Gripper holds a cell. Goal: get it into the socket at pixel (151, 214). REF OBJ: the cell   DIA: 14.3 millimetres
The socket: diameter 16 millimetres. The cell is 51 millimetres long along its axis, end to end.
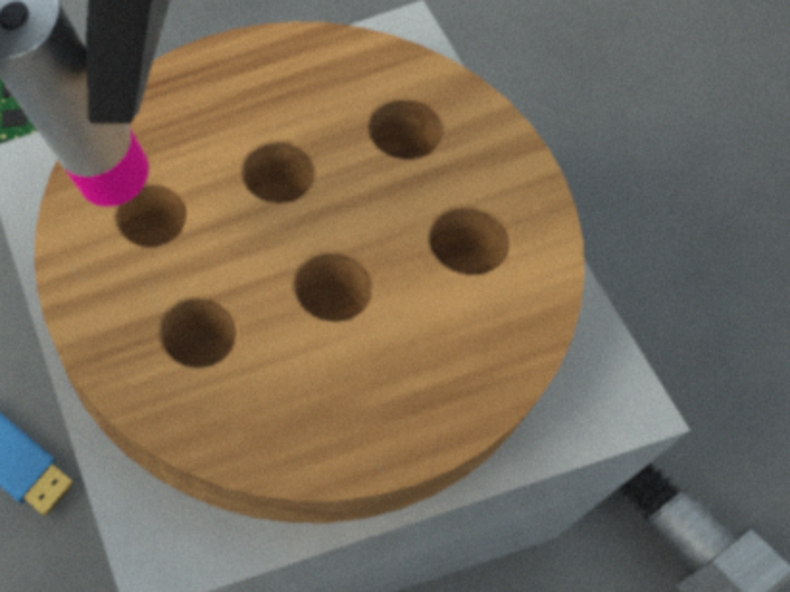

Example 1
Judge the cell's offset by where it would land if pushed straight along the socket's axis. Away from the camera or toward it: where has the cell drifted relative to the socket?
Toward it

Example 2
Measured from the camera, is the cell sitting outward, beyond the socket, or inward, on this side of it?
Inward

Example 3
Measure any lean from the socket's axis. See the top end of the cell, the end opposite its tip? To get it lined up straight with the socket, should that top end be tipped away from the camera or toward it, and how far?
Toward the camera, 2 degrees.
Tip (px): x=113, y=174
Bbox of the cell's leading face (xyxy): [79, 142, 149, 207]
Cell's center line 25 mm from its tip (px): x=69, y=105
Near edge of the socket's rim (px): x=157, y=245
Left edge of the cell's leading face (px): x=79, y=185
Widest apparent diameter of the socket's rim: 71 px
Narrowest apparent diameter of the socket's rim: 61 px
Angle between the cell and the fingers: 21°
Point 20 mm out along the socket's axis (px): x=144, y=169
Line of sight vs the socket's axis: 28°
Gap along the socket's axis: 37.9 mm
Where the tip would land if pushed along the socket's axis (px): x=131, y=260
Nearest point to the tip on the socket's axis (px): x=137, y=123
